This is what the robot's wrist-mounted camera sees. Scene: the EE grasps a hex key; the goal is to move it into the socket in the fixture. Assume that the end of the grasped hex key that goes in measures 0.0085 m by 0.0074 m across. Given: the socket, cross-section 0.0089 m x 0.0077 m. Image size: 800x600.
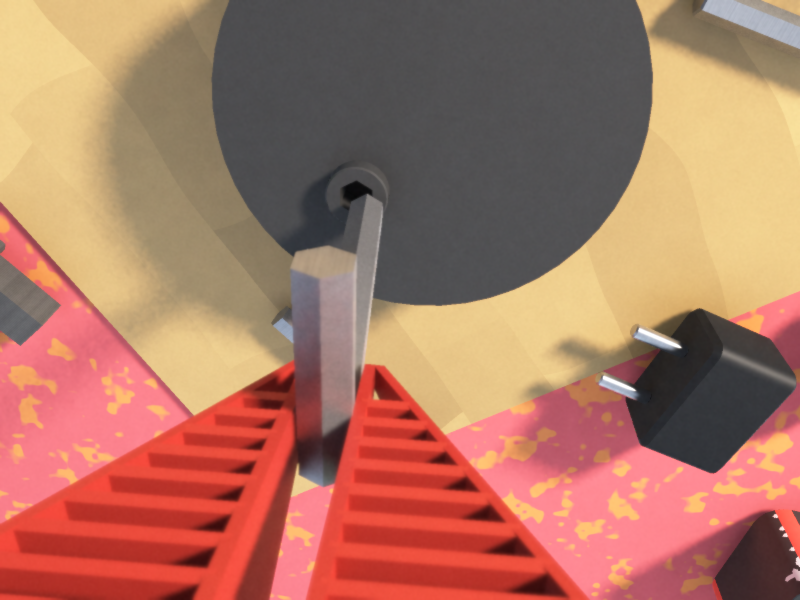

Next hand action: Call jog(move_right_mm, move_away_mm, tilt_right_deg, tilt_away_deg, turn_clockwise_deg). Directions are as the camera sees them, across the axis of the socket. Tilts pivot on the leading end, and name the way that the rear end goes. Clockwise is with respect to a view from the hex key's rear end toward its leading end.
jog(-3.2, -1.5, -2, 1, 0)
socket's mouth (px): (356, 197)
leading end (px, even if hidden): (366, 209)
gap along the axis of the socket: 1.4 mm
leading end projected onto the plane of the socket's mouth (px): (367, 207)
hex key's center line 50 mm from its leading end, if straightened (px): (337, 322)
